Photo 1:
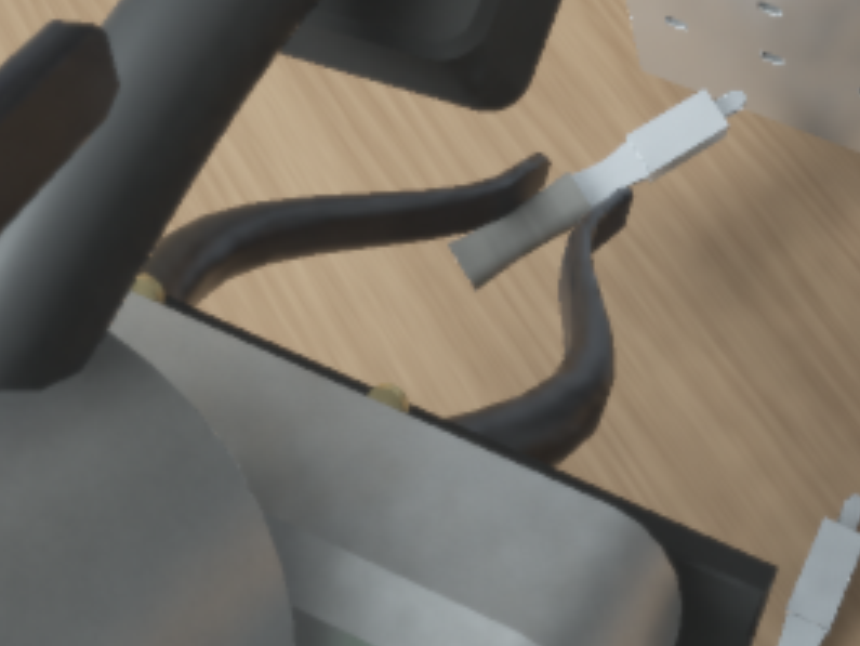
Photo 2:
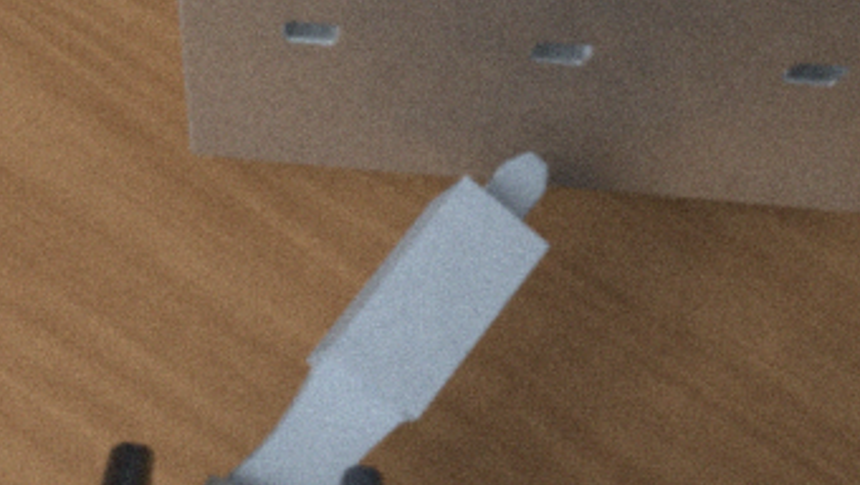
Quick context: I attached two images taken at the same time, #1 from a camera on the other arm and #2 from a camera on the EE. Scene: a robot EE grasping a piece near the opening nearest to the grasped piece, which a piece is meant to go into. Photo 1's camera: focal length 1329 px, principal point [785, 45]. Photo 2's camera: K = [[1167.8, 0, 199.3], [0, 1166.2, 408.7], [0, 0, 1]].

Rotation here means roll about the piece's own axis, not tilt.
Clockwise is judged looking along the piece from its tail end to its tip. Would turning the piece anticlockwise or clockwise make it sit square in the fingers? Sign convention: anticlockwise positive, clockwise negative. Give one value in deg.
12.0
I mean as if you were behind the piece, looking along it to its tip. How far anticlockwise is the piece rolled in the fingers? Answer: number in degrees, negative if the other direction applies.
-12.0
